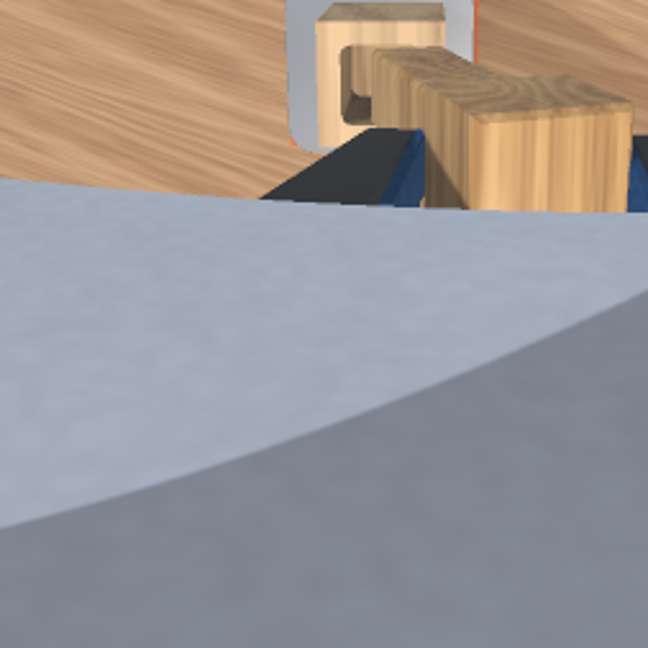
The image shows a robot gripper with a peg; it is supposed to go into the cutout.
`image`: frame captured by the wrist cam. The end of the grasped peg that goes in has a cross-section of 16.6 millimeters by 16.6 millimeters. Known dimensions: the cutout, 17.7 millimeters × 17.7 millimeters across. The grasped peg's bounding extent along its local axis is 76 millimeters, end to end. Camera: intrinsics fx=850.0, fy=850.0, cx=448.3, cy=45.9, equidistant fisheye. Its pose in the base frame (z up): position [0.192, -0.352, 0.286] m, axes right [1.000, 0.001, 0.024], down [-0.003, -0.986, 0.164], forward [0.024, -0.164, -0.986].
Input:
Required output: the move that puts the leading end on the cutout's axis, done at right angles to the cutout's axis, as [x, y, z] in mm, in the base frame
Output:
[-6.0, -0.5, 0.0]
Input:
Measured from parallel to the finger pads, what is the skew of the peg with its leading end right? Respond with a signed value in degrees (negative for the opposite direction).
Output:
-23
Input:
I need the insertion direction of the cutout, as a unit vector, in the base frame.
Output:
[0.00, 0.00, -1.00]
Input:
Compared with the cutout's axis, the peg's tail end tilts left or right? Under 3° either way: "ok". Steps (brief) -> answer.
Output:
Leading end at (408, 85)
50 mm back along its center line: (488, 146)
If it were straight, that would be at (401, 153)
The difference has a component of 87.4 px right
At about 6.38 px/mm, that's 87.4 / 6.38 = 13.7 mm
Its tail end leans asin(13.7 / 50) = 16° that way, so its leading end points left
Final answer: Right
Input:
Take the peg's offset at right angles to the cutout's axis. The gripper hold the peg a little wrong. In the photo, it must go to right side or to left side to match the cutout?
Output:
Left side
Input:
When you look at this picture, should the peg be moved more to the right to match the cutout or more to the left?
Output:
left
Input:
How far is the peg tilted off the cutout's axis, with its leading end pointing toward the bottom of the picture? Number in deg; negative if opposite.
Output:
+1
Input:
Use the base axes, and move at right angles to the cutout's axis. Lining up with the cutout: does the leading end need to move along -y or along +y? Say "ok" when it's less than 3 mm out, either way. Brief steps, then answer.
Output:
Move right ≈ -6.1 mm, along [1.00, 0.00, 0.00]
Move toward the bottom of the picture ≈ 0.5 mm, along [0.00, -1.00, 0.00]
y: -6.1 × 0.0 + 0.5 × -1.0 = -0.5 mm
Final answer: ok
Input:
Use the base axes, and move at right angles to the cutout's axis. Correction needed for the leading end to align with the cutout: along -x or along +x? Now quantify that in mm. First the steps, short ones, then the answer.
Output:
Move right ≈ -6.1 mm, along [1.00, 0.00, 0.00]
Move toward the bottom of the picture ≈ 0.5 mm, along [0.00, -1.00, 0.00]
x: -6.1 × 1.0 + 0.5 × 0.0 = -6.1 mm
Final answer: -x, 6.1 mm
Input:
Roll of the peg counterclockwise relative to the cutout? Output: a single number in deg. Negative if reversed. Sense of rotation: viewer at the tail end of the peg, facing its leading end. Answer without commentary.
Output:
0
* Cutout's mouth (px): (381, 85)
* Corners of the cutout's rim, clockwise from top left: (339, 45), (421, 45), (422, 125), (341, 125)
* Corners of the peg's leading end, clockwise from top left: (370, 49), (445, 45), (445, 121), (371, 126)
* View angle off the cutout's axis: 13°
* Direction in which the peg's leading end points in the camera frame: [-0.30, -0.15, 0.94]
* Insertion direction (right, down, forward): [-0.02, -0.16, 0.99]
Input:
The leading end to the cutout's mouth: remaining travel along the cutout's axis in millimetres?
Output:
Hard to tell when looking along the axis: about 0 to 12 mm. A side view would help.
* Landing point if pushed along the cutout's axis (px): (409, 83)
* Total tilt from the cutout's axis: 16°
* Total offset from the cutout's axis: 6.1 mm
